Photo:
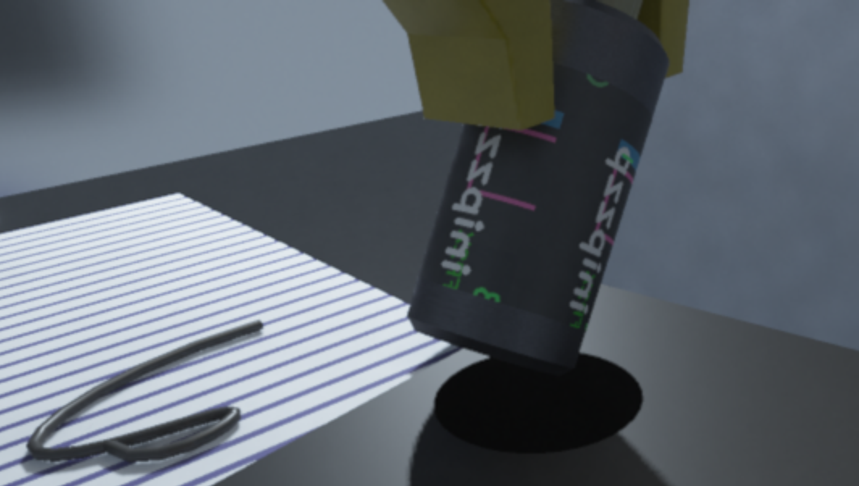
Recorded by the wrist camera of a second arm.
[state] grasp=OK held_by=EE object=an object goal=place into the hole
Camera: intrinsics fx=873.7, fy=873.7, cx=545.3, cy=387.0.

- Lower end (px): (487, 352)
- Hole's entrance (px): (538, 396)
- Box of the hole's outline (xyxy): [434, 349, 642, 453]
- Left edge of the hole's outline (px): (433, 402)
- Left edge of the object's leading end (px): (414, 330)
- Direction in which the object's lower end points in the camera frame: [-0.30, 0.95, 0.06]
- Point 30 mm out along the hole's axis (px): (530, 232)
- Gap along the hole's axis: 7.2 mm
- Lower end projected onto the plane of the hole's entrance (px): (490, 388)

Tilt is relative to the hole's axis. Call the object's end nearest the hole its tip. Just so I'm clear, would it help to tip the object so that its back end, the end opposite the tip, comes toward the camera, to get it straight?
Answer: Yes

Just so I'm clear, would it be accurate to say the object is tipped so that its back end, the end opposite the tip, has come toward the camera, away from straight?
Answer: No

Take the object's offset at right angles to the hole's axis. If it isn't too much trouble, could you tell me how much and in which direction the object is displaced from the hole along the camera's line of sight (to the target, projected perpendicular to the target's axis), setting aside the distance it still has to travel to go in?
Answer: 3.9 mm away from the camera

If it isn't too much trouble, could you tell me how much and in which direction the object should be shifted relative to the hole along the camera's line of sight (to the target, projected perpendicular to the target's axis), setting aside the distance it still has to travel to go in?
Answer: 3.9 mm toward the camera
